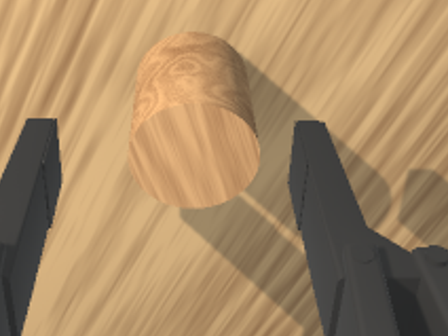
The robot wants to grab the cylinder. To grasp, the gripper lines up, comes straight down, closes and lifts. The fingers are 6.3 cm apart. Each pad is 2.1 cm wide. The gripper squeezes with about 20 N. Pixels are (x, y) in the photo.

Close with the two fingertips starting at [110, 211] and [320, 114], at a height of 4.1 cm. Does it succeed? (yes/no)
no
